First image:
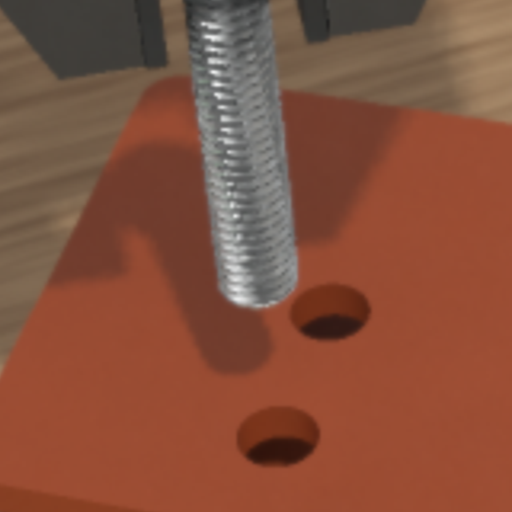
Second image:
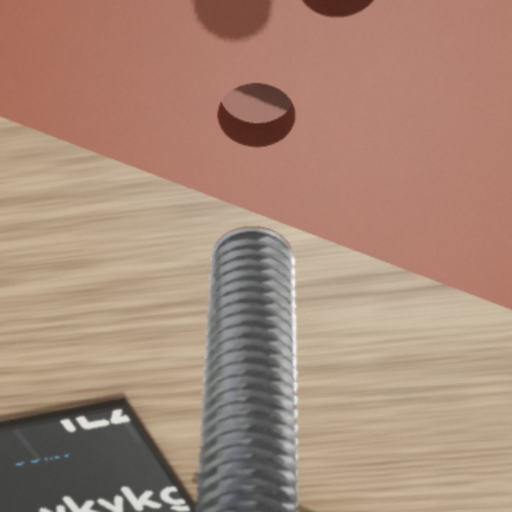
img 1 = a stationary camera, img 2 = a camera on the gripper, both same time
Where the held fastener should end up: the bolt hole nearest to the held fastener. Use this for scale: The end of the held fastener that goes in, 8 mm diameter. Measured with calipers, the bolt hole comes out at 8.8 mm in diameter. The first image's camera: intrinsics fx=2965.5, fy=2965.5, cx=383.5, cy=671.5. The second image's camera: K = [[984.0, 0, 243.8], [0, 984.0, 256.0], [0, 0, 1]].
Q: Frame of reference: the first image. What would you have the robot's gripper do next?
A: It's lined up and straight, so slide it straight in.
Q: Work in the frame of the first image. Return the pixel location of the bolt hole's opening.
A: (278, 436)
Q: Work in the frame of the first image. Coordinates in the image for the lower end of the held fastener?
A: (258, 282)
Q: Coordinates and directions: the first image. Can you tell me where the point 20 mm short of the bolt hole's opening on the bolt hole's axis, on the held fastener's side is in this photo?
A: (261, 298)
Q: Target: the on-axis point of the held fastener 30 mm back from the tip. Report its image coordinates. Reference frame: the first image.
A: (231, 43)
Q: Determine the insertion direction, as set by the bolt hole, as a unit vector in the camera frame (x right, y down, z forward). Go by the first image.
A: [0.06, 0.62, 0.78]
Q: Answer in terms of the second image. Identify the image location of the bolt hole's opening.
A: (256, 116)
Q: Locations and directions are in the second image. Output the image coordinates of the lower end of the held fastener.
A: (252, 253)
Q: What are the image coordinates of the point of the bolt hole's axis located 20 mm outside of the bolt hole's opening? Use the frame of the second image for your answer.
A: (253, 237)
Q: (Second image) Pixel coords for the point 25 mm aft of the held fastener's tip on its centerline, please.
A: (247, 478)
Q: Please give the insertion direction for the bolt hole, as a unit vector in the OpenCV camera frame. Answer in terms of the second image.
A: [0.03, -0.69, 0.72]
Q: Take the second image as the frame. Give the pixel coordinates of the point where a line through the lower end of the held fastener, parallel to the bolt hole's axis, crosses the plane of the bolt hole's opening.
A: (256, 116)
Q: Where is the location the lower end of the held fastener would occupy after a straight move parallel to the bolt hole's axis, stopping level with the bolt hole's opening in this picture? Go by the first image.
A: (278, 436)
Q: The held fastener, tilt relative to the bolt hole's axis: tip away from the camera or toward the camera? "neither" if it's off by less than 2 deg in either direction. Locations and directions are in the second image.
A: neither
